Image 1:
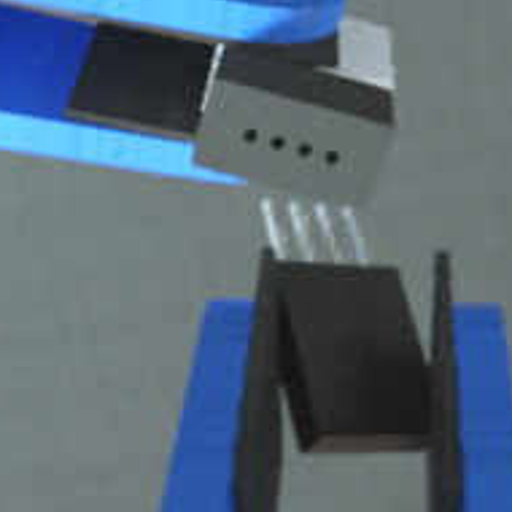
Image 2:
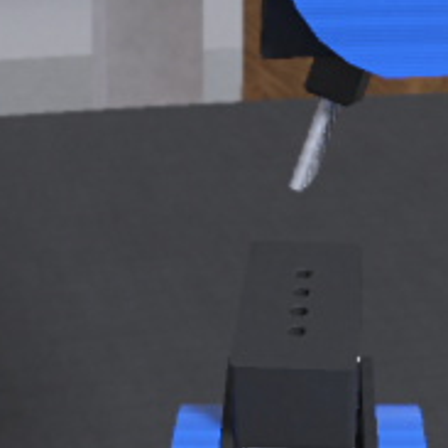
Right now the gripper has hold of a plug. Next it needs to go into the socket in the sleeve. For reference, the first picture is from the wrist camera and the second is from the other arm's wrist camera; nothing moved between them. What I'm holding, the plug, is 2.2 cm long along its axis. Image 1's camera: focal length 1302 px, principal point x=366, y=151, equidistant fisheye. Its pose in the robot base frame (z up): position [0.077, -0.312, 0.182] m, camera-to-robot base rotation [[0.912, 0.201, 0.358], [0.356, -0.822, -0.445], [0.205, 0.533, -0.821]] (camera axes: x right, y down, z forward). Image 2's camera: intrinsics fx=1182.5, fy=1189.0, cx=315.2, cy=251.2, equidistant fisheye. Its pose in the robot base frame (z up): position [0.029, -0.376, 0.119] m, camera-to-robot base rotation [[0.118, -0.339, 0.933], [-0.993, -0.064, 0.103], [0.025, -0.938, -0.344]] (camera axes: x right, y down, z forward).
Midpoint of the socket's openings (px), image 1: x=291, y=147
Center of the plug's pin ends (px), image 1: x=309, y=206
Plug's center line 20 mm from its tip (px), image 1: x=367, y=418
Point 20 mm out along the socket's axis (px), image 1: x=279, y=271
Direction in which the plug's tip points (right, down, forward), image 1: [-0.24, -0.78, 0.57]
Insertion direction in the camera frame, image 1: [0.00, -0.48, 0.88]
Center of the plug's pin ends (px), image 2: x=302, y=182
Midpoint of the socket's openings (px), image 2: x=300, y=300
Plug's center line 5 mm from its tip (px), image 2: x=325, y=119
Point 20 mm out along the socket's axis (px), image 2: x=297, y=57
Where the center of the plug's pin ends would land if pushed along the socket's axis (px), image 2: x=303, y=285
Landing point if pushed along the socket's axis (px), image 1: x=313, y=153

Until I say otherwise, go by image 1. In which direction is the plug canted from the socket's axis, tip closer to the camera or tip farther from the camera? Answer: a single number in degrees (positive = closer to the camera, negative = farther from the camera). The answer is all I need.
24

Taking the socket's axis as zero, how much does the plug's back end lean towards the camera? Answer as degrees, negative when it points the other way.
-24

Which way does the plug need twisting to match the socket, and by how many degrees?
Counterclockwise, 7°

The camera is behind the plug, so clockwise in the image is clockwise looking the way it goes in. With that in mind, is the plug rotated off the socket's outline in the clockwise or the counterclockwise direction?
It's rotated off in the clockwise direction.

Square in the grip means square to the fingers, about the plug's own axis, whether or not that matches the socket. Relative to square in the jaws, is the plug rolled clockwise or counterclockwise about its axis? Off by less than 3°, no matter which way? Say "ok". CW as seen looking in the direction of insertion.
Clockwise

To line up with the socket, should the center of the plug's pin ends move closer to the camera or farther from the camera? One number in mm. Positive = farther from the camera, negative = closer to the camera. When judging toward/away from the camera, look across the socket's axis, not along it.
-0.5

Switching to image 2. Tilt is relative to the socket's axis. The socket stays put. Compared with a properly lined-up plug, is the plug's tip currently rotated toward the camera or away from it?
The tip is rotated 20° toward the camera.
